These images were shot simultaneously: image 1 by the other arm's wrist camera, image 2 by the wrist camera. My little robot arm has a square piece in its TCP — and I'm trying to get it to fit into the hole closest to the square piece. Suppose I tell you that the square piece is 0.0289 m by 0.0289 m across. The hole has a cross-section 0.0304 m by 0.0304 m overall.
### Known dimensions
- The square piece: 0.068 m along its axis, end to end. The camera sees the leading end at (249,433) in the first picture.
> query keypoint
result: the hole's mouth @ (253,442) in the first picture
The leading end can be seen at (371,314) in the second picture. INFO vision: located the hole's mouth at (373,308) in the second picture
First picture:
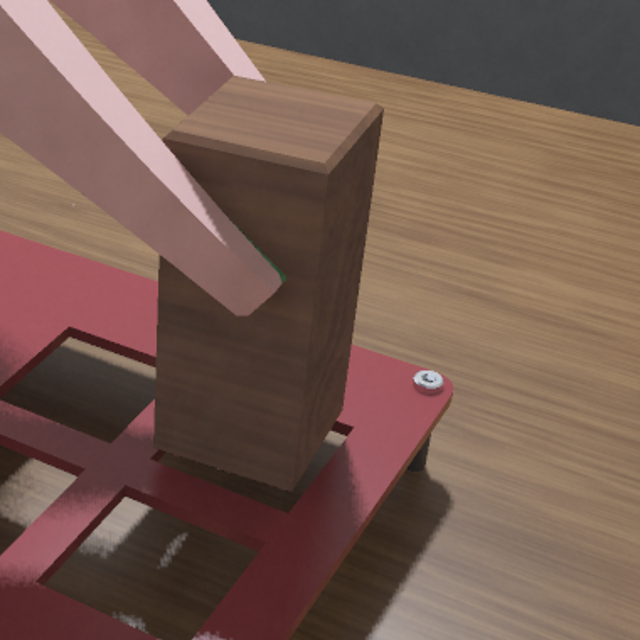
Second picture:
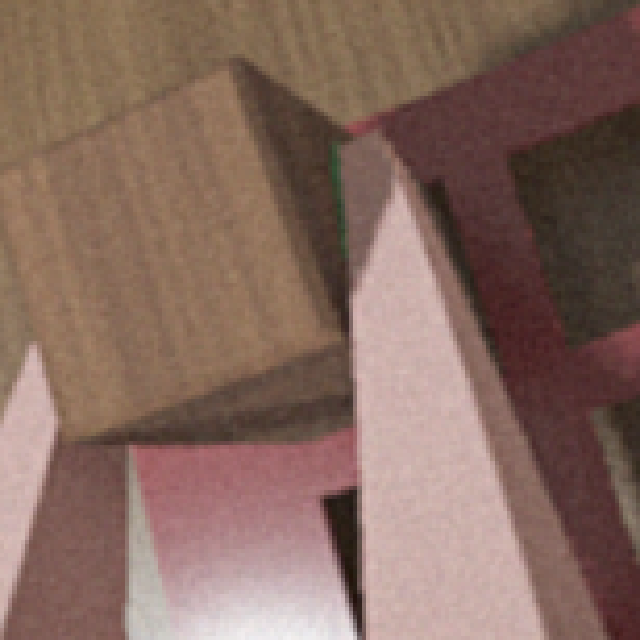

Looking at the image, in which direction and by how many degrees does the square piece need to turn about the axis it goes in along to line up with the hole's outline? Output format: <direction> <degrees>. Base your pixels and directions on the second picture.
clockwise 5
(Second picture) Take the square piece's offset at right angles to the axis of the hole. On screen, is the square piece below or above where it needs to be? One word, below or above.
below
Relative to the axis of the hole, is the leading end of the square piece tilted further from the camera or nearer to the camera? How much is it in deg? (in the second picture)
nearer, 1 degree
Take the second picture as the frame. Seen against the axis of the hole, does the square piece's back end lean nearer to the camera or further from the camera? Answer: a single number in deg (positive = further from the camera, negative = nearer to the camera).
1
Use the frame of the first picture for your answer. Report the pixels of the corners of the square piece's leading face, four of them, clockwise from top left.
(214,381), (334,416), (287,491), (161,450)
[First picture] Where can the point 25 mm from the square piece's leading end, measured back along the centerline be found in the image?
(258,328)
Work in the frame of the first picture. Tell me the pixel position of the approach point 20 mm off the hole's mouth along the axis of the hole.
(259,362)
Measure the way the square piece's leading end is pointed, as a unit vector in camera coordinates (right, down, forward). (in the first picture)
[-0.01, 0.81, 0.59]
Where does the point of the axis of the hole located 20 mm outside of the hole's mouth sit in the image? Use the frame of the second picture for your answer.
(330,293)
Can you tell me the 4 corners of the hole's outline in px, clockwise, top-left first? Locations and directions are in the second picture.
(252,244), (442,177), (505,373), (301,436)
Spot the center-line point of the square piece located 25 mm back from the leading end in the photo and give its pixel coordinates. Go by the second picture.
(309,297)
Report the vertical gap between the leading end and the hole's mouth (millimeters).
1.9 mm
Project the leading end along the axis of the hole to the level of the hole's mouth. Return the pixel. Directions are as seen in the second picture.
(375,315)
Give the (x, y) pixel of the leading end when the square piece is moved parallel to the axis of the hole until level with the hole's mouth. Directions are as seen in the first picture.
(248,440)
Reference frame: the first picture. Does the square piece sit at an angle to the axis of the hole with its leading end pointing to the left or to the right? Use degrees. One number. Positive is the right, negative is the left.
-1
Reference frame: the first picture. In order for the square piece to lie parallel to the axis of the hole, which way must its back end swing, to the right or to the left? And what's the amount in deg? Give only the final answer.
left, 1 degree
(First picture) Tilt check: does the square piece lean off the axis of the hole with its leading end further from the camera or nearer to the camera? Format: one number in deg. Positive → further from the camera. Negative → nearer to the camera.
-2
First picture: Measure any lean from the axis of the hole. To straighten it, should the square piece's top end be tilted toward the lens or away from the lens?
Toward the lens, 2 degrees.
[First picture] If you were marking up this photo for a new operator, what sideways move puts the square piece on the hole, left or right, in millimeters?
Right, 1.0 mm
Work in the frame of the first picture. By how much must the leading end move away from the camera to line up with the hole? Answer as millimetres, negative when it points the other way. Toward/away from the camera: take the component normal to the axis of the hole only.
-0.5
